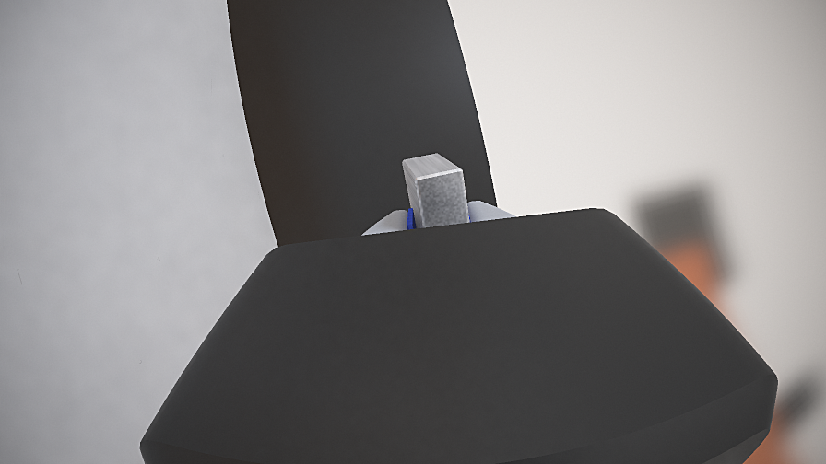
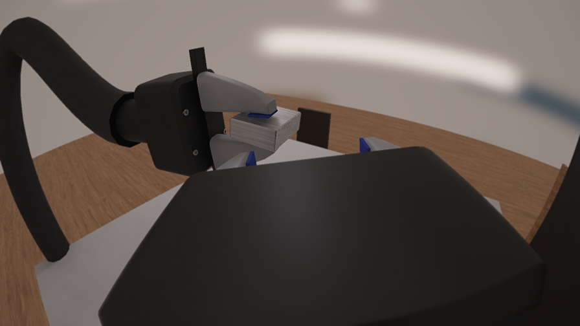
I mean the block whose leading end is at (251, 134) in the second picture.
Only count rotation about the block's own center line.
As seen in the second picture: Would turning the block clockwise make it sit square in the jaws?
no
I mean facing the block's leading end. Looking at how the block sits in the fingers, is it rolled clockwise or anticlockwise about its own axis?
clockwise
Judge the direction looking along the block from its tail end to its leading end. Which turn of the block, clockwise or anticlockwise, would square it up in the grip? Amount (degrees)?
10 deg clockwise
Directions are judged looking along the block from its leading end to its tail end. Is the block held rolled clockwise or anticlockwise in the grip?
clockwise
